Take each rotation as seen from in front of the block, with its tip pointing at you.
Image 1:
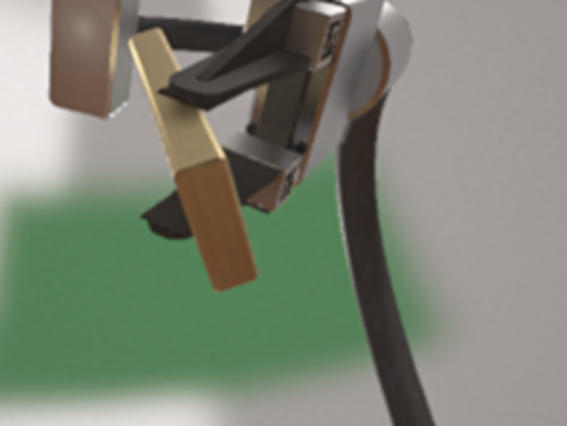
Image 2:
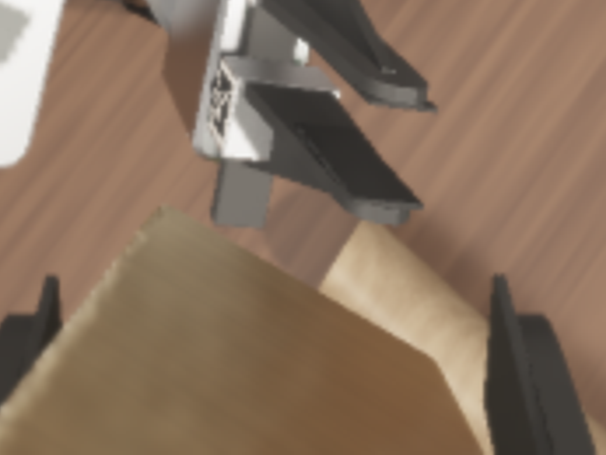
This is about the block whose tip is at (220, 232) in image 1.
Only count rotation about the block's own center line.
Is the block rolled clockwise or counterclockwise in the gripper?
Counterclockwise
